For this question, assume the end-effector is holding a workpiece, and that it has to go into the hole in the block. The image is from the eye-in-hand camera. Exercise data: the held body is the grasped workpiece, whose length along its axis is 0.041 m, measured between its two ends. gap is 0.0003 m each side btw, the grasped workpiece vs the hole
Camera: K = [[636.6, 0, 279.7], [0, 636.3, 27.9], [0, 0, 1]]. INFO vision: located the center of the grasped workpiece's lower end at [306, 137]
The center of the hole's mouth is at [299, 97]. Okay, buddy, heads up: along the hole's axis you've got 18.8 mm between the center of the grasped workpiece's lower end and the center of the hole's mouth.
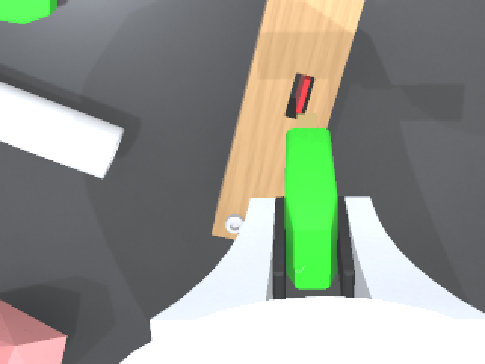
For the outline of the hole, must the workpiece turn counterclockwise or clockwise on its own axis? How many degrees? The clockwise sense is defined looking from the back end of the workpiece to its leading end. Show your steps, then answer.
Across its leading end, its midline runs from [296, 137] to [316, 136]
Matched to the hole, that would run from [297, 134] to [316, 139]
So it's rolled about 14° counterclockwise
=> Clockwise, 14 degrees
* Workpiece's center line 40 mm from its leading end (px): [312, 256]
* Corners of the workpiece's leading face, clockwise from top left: [296, 113], [316, 113], [316, 160], [297, 160]
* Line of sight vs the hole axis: 26 degrees
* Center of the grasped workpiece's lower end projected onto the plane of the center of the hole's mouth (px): [305, 100]
